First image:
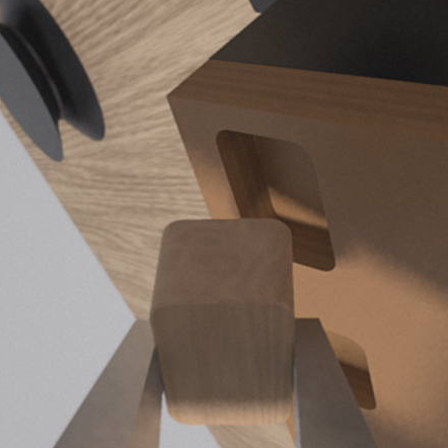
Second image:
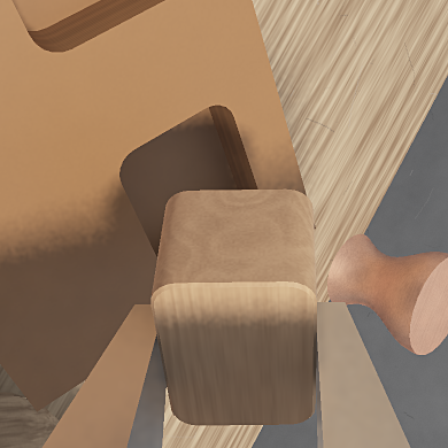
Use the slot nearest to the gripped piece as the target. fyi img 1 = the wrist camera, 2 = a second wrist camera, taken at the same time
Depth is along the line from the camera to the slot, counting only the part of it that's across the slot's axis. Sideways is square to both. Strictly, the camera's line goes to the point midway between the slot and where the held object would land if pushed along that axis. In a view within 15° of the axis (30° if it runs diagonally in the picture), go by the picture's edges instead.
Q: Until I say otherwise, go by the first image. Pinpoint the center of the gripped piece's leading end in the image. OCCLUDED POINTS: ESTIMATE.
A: (230, 284)
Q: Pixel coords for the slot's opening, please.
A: (276, 203)
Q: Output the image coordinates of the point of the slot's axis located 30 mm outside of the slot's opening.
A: (199, 291)
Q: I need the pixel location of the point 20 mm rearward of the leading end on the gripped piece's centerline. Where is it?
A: (226, 358)
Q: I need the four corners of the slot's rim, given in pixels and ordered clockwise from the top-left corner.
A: (210, 126), (309, 144), (339, 276), (251, 250)
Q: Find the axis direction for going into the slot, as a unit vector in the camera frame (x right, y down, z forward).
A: [0.55, -0.66, 0.51]
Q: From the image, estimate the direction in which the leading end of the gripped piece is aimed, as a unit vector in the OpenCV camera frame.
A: [0.00, -0.69, 0.72]
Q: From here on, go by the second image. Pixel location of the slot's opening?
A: (199, 201)
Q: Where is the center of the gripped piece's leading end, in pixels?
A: (243, 265)
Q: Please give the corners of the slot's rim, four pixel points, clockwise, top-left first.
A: (111, 162), (227, 96), (272, 233), (175, 295)
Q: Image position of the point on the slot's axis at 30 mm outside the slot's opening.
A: (278, 273)
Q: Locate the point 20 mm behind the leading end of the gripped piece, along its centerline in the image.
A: (239, 349)
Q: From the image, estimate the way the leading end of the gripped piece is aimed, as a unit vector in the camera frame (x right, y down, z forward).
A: [0.00, -0.69, 0.72]
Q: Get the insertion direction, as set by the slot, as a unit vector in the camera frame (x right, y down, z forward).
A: [-0.55, -0.48, 0.68]
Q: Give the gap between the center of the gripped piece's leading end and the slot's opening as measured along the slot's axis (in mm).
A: 24.7 mm
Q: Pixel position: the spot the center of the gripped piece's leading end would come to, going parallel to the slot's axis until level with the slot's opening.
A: (181, 205)
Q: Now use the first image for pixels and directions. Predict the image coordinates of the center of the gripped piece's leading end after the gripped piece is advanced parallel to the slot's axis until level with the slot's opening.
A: (292, 212)
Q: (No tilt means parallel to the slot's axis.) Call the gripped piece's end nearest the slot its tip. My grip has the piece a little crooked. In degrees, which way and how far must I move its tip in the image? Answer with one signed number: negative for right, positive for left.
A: -25.2°
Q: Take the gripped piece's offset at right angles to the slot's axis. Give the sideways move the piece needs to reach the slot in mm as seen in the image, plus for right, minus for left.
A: -4.1 mm
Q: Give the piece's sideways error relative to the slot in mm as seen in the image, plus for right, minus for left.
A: +4.1 mm
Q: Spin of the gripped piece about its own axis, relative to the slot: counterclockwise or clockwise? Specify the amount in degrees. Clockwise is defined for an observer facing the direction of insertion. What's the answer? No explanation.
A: Clockwise, 12.3°
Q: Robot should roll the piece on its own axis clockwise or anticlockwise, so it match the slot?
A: anticlockwise
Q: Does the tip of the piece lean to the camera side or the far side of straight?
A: It leans to the far side, by 24.2°.
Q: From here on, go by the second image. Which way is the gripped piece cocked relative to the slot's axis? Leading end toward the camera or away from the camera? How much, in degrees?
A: Away, 13.2°
